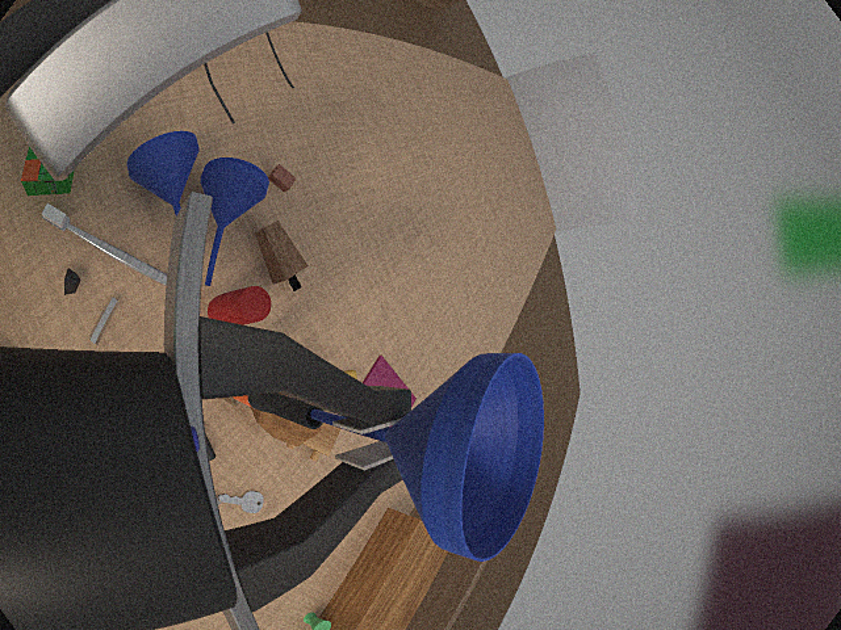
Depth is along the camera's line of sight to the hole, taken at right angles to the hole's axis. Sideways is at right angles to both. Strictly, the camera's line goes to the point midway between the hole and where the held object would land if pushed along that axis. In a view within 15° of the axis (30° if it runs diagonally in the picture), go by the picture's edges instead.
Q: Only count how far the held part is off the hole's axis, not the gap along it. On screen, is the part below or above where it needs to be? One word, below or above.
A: above
